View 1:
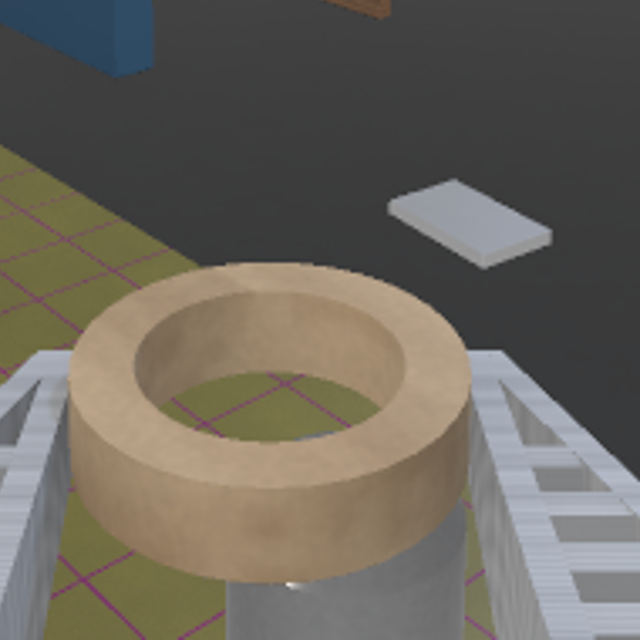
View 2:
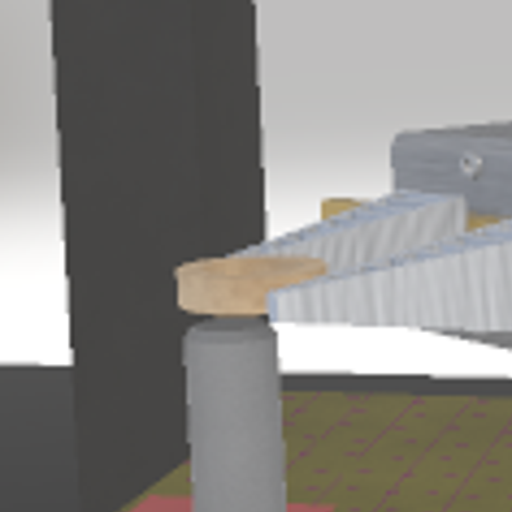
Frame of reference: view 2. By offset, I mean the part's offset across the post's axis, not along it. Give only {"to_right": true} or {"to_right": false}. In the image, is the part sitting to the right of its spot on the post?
{"to_right": true}
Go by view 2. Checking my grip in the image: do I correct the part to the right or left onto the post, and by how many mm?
Left, 4.1 mm
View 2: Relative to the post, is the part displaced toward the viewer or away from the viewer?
Toward the viewer
